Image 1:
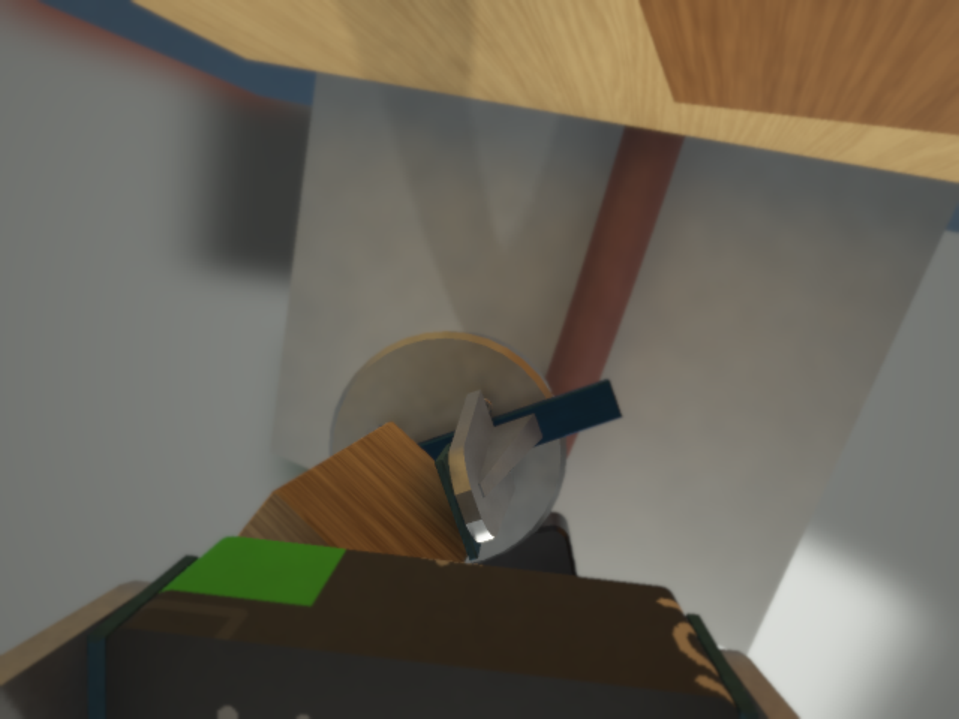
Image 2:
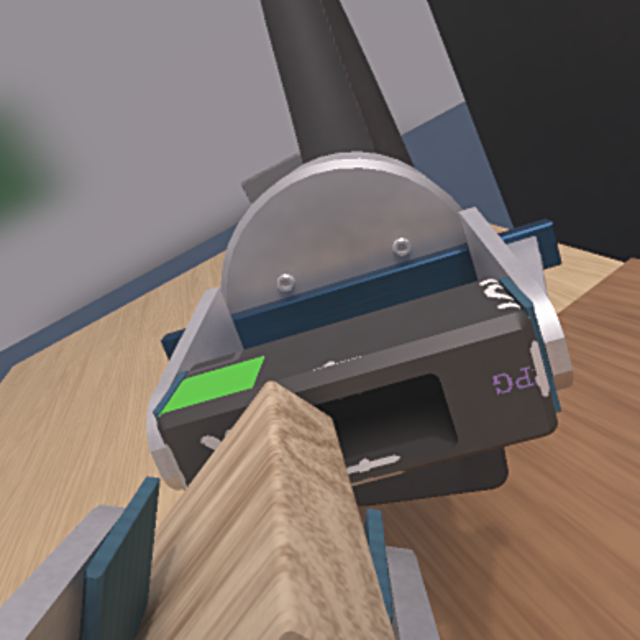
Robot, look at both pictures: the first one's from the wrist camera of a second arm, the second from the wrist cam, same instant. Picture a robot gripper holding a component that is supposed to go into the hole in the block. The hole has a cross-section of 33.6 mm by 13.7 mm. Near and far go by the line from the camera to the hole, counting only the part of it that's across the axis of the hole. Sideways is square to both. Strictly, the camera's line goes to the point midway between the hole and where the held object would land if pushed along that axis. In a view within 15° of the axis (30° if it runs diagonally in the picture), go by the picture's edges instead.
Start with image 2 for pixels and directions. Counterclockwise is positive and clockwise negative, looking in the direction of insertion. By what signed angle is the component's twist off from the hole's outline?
+34°
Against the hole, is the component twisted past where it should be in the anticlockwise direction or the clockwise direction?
anticlockwise
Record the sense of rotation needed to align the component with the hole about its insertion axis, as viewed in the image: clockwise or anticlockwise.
clockwise
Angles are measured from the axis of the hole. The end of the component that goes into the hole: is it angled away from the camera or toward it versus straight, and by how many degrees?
Away from the camera, 4°
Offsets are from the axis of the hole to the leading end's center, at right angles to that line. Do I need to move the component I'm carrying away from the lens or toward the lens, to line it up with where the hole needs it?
I need to move it toward the lens.
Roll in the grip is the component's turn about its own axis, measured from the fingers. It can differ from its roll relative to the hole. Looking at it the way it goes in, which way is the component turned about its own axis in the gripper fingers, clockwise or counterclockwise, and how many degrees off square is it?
29° clockwise
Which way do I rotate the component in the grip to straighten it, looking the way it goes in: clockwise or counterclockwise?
counterclockwise
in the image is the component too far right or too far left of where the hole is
too far left
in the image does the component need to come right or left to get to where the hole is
right
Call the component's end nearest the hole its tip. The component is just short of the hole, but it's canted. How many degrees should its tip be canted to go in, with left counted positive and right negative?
-10°
